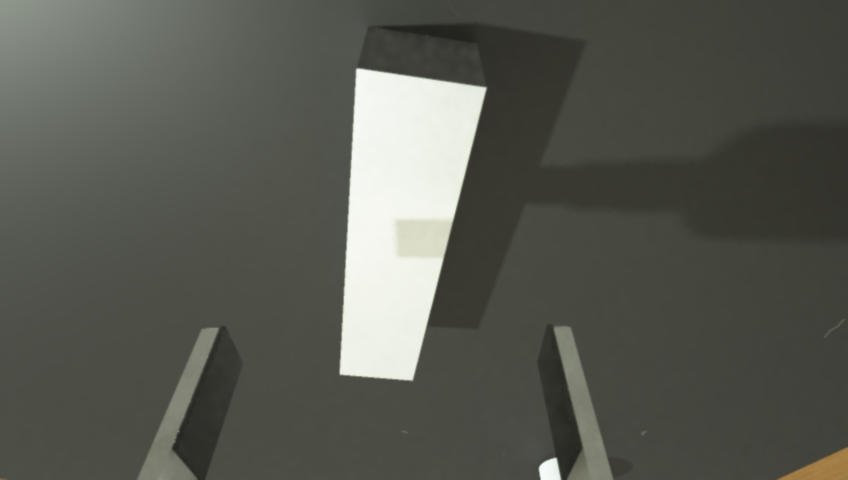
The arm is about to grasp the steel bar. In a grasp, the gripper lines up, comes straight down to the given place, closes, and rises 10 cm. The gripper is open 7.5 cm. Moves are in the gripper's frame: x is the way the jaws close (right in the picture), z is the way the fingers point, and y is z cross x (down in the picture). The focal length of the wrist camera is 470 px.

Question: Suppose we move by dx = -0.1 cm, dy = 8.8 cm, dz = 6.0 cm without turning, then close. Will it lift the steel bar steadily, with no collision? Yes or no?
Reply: No

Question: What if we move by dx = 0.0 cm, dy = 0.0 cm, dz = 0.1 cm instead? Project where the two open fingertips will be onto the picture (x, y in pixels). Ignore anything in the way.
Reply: (236, 340) and (540, 339)

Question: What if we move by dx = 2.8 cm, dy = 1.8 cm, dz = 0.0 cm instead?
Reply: (356, 382) and (635, 381)

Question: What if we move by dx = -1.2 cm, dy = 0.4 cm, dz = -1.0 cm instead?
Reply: (175, 389) and (493, 388)

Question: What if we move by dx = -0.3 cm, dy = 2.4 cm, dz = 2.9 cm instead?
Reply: (272, 313) and (504, 312)

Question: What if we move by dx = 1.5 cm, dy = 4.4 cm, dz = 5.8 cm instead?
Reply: (347, 285) and (535, 284)

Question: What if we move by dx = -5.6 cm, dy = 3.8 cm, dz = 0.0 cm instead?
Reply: (84, 418) and (333, 418)

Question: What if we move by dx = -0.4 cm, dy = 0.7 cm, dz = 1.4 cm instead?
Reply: (244, 318) and (514, 317)
